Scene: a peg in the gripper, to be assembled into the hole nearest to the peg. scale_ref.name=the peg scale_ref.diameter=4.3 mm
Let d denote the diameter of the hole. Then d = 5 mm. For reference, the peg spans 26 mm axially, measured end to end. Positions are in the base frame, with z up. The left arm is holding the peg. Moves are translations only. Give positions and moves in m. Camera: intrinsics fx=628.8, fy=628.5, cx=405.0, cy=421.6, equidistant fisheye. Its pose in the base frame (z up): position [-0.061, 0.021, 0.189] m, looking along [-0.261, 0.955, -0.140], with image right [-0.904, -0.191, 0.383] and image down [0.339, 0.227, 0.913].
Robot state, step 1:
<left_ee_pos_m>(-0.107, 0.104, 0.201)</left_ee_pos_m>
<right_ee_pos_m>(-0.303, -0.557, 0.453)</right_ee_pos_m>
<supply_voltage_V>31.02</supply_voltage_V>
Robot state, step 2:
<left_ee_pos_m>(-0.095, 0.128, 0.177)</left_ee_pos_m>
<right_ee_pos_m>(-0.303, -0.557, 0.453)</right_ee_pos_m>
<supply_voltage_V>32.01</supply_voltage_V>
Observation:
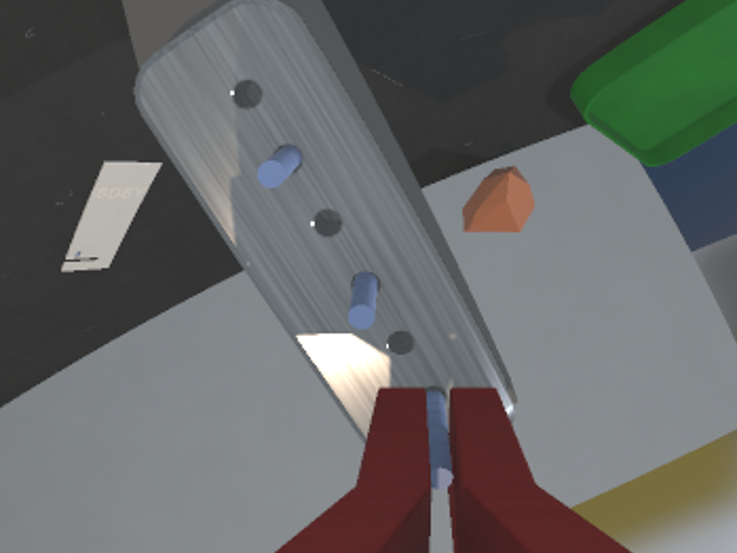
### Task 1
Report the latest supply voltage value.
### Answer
32.01 V
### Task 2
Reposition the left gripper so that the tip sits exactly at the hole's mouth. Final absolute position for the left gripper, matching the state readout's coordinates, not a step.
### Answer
(-0.096, 0.129, 0.176)
